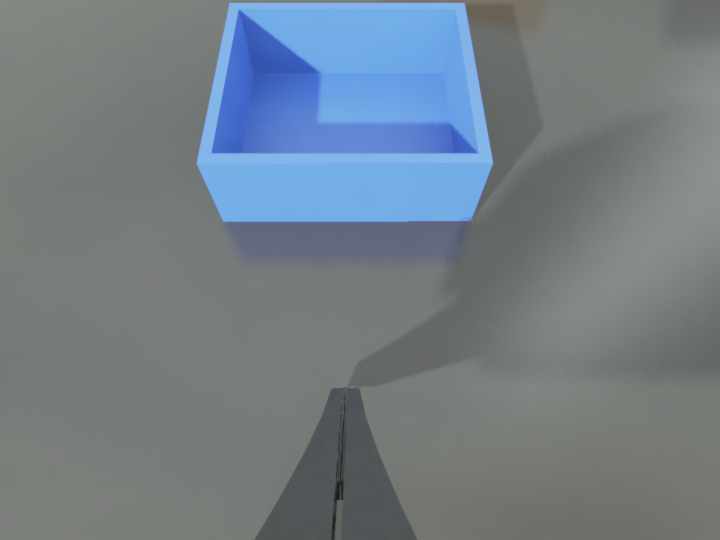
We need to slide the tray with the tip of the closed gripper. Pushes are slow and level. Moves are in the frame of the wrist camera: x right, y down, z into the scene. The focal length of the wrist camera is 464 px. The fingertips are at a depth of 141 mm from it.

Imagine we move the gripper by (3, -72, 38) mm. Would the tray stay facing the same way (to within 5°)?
Yes

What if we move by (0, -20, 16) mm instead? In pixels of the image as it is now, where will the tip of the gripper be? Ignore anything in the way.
(347, 322)
